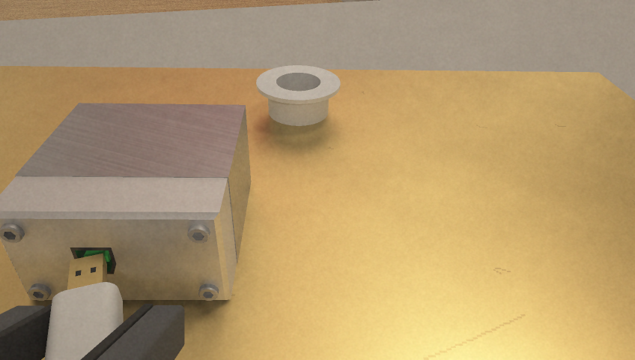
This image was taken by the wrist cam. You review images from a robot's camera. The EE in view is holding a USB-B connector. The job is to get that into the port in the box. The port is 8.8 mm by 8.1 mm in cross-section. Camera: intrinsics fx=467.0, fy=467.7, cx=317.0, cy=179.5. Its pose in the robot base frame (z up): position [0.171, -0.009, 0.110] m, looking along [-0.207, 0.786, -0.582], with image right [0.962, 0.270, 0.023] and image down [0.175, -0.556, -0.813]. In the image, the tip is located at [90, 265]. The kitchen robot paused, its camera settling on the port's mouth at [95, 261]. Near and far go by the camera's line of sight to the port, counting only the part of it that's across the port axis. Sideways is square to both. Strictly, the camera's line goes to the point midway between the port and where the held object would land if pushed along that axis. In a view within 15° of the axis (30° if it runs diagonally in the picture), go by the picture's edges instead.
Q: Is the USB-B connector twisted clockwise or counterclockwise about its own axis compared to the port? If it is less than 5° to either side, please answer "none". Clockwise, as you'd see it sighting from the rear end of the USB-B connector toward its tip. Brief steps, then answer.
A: Across its tip, its midline runs from [74, 269] to [106, 262]
Matched to the port, that would run from [74, 269] to [106, 262]
So it's rolled about 0°
So: none
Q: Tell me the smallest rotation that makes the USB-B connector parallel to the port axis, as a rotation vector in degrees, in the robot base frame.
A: [-1, 0, -18]
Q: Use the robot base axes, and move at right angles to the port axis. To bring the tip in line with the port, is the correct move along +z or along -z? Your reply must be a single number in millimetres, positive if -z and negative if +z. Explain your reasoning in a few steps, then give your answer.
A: Move right ≈ 0.6 mm, along [0.82, 0.25, -0.52]
Move farther from the camera ≈ -0.8 mm, along [-0.50, -0.15, -0.85]
z: 0.6 × -0.52 + -0.8 × -0.85 = 0.4 mm
So: -0.4
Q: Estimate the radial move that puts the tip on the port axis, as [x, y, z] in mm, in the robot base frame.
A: [0.9, 0.3, 0.3]
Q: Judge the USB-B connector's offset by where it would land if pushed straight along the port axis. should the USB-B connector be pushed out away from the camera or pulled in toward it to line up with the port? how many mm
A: pulled in toward the camera, 0.8 mm
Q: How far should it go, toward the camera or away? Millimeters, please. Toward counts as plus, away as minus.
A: +0.8 mm
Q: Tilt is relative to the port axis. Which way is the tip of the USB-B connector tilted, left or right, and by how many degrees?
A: Left, 16 degrees
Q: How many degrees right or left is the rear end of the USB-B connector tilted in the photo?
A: 16° right.
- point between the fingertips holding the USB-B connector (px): [102, 324]
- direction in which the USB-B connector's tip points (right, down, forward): [-0.33, -0.57, 0.75]
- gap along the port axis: 1.3 mm
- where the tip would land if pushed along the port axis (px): [92, 261]
